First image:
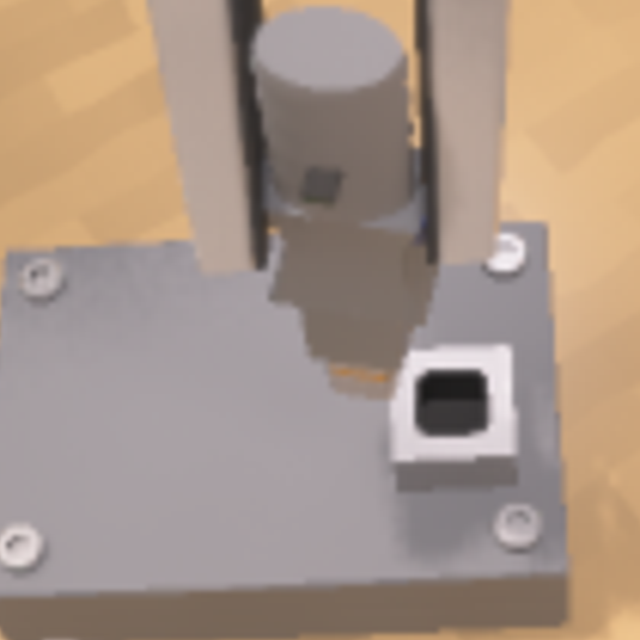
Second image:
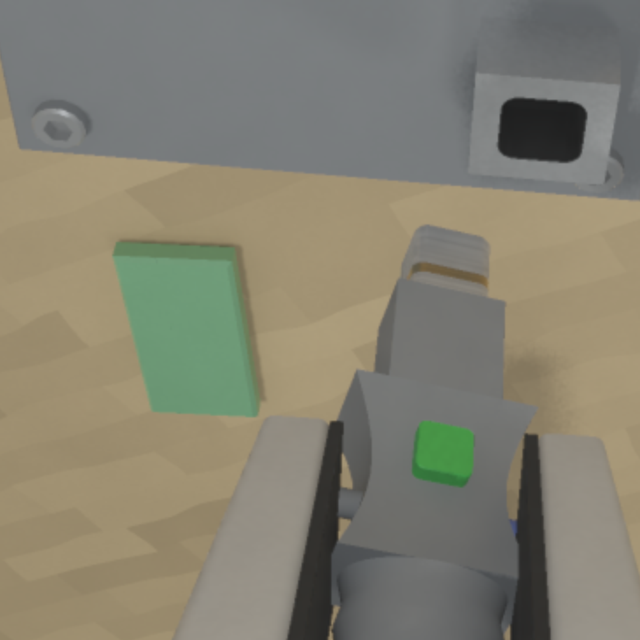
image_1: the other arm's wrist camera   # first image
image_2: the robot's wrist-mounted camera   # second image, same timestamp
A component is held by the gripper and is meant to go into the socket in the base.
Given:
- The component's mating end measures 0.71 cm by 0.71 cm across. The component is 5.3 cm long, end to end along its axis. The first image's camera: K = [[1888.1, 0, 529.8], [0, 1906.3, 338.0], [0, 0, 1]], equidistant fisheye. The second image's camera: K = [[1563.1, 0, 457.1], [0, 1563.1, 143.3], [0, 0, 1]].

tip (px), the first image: [367, 369]
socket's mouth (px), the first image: [452, 402]
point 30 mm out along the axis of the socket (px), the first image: [437, 260]
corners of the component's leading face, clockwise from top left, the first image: [342, 334], [408, 345], [393, 404], [327, 393]
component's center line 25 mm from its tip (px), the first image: [351, 236]
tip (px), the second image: [445, 254]
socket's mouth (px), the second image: [541, 130]
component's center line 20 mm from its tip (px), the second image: [433, 435]
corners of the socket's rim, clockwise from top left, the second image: [503, 96], [587, 103], [579, 163], [497, 156]
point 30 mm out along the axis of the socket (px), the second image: [530, 382]
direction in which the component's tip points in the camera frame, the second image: [0.04, -0.69, 0.72]
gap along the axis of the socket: 14 mm
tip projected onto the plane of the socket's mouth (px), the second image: [455, 145]
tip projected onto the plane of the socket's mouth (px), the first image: [379, 430]

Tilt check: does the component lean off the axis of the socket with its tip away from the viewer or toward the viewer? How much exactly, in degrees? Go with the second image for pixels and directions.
1° away

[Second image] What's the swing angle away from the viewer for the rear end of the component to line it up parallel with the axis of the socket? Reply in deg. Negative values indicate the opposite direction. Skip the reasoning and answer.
+1

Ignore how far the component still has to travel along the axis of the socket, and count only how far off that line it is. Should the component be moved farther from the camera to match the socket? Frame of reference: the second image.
No

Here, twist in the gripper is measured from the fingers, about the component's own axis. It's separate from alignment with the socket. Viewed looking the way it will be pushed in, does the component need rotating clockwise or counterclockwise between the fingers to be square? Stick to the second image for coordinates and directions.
counterclockwise

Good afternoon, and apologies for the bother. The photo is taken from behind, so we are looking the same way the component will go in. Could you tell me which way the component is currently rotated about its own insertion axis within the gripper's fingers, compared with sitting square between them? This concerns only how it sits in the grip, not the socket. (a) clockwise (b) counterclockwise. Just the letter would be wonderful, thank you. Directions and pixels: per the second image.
a

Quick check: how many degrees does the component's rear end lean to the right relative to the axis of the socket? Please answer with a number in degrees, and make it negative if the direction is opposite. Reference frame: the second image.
+1

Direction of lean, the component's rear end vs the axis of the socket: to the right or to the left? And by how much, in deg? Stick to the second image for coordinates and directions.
1° right

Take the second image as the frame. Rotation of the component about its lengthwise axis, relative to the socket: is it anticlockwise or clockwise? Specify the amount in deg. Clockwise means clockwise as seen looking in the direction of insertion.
13° clockwise

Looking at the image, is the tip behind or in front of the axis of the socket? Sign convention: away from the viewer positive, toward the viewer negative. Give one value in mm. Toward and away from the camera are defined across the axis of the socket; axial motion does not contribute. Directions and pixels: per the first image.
-2

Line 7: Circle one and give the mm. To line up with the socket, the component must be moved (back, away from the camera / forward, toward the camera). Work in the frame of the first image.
Back, away from the camera, 2 mm
